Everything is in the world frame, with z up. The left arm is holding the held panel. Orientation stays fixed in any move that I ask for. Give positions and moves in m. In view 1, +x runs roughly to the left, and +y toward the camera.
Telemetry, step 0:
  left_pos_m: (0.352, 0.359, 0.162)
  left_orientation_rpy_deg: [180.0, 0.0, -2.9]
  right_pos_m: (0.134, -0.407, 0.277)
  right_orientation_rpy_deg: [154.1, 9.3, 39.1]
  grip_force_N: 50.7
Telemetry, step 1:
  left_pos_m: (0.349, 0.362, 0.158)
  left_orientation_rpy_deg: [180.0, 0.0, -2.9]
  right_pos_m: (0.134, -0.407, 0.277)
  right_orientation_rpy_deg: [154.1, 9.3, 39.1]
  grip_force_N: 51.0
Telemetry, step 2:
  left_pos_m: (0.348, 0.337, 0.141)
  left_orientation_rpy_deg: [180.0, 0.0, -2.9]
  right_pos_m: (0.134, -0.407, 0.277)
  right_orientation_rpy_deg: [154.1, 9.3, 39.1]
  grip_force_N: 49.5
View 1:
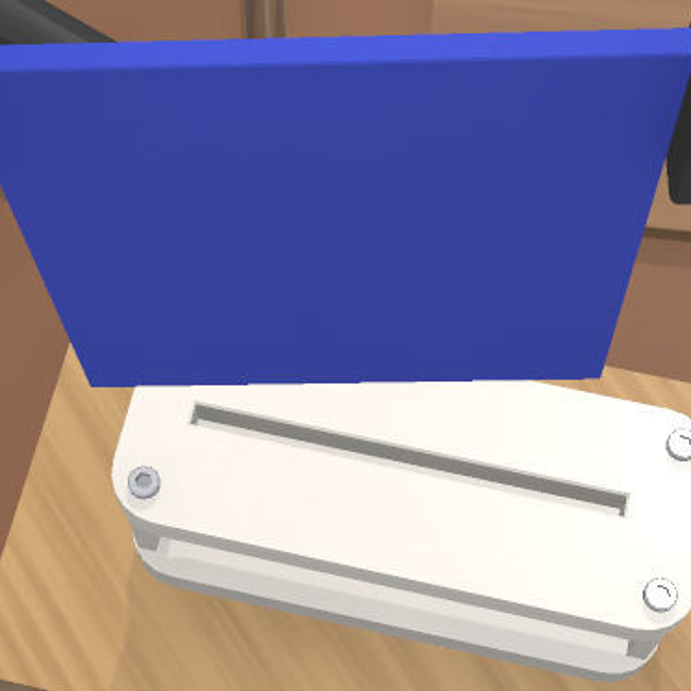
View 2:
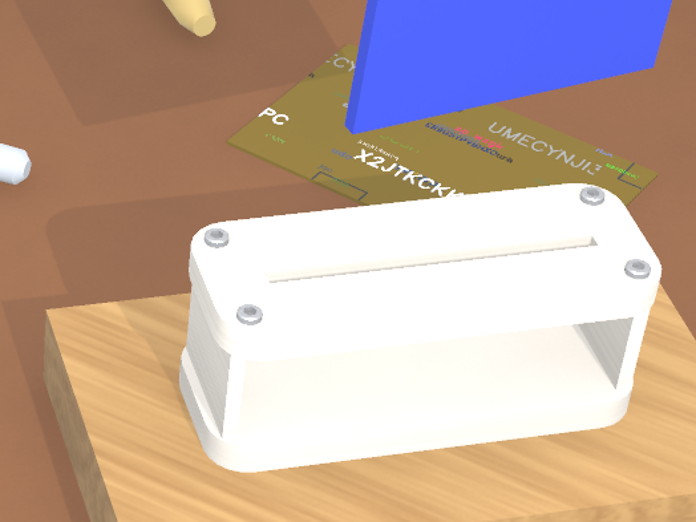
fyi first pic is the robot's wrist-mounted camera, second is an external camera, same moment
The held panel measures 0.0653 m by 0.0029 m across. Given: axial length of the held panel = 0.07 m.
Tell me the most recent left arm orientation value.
[180.0, 0.0, -2.9]
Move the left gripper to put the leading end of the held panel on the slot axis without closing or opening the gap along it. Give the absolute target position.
(0.338, 0.337, 0.141)
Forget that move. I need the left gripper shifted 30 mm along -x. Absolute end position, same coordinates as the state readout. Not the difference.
(0.318, 0.337, 0.141)
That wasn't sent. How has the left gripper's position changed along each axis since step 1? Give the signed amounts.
(-0.001, -0.025, -0.017)
